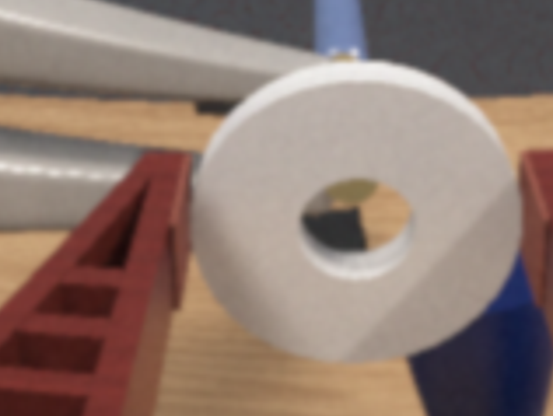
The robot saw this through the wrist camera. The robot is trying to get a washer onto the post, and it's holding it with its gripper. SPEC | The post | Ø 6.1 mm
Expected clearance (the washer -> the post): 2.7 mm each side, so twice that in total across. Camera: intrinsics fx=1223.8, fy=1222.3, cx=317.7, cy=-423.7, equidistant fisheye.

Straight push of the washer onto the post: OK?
Yes. It's lined up and straight, so slide it straight on.
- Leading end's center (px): (354, 206)
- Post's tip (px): (351, 180)
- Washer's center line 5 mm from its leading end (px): (356, 227)
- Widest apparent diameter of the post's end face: 56 px
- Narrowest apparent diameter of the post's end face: 48 px
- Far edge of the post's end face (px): (353, 204)
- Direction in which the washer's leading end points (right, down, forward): [-0.01, 0.06, 1.00]
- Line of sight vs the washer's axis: 25.9 degrees
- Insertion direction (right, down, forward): [-0.01, 0.07, 1.00]
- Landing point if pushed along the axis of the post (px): (351, 166)
